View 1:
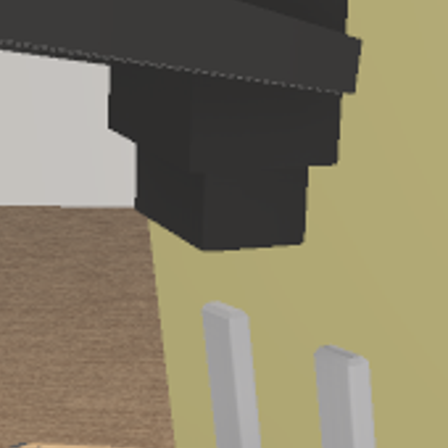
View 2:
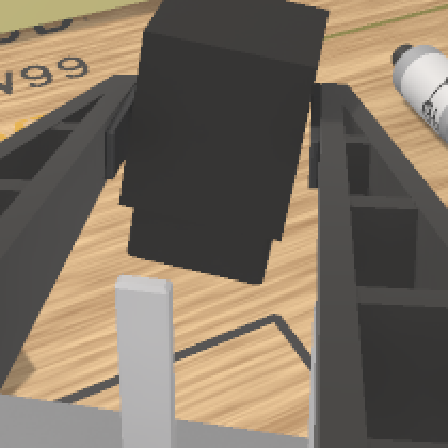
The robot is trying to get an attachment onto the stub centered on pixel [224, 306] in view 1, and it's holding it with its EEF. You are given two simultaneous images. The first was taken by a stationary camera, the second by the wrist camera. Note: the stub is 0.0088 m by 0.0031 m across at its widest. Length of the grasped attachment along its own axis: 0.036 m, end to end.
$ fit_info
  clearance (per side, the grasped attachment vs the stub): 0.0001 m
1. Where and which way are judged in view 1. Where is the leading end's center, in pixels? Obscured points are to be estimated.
(218, 227)
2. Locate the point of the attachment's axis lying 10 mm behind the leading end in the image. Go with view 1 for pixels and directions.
(221, 146)
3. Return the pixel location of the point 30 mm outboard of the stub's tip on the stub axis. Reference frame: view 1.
(199, 73)
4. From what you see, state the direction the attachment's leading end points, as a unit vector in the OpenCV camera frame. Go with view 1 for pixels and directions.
[-0.10, 0.91, 0.41]
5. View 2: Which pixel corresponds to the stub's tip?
(143, 280)
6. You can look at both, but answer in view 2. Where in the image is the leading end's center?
(203, 242)
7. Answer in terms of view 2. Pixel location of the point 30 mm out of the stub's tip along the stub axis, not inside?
(137, 117)
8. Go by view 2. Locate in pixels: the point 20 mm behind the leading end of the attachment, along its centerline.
(223, 123)
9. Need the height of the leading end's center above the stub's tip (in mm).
13
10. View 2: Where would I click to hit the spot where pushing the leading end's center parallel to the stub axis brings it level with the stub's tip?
(203, 309)
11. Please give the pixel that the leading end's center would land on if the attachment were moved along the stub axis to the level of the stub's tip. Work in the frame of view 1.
(228, 326)
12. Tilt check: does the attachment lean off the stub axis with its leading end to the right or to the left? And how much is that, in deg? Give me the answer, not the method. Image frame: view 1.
8° left
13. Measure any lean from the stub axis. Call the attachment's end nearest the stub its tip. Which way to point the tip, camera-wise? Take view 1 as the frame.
Toward the camera.
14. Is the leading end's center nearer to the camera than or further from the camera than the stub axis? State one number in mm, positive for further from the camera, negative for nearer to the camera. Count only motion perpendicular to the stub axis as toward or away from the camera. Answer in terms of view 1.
-12
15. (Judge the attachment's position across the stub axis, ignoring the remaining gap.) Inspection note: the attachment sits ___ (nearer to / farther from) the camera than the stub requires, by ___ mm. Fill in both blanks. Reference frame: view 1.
Nearer to, 12 mm
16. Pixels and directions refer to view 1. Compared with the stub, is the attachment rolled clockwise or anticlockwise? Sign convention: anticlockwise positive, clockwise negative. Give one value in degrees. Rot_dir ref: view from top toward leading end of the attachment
1
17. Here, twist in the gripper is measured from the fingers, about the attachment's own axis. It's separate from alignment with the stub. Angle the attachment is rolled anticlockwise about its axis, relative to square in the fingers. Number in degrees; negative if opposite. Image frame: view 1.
-5
